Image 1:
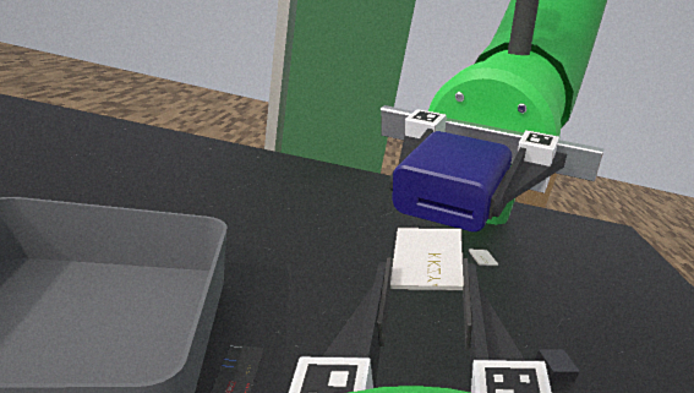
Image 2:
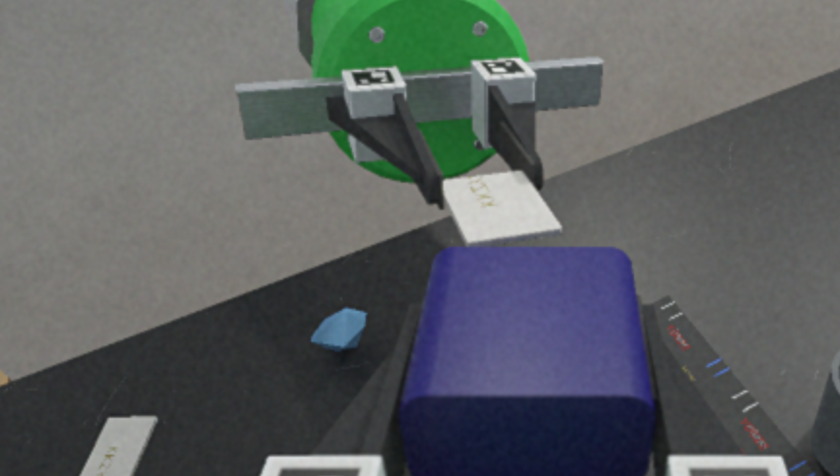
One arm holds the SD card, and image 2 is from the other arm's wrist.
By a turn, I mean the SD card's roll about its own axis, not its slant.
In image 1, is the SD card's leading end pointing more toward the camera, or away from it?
away
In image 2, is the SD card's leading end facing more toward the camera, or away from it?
toward
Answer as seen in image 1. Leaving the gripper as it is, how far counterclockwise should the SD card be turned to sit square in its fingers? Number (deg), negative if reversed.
0.0
